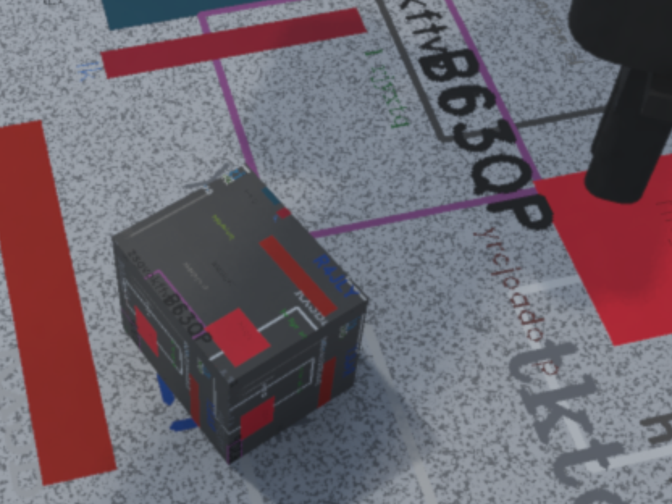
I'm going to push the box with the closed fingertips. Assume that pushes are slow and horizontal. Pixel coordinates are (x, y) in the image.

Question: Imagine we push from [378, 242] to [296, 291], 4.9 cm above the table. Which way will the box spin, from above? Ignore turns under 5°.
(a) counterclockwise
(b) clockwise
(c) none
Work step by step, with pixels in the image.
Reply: In the image, it goes mostly left.
The center of mass is at [237, 314]. Projected to the push's height, it's at [237, 281].
The push's line passes below the center of mass.
Pushing left, below the center of mass, turns it clockwise.
Answer: b
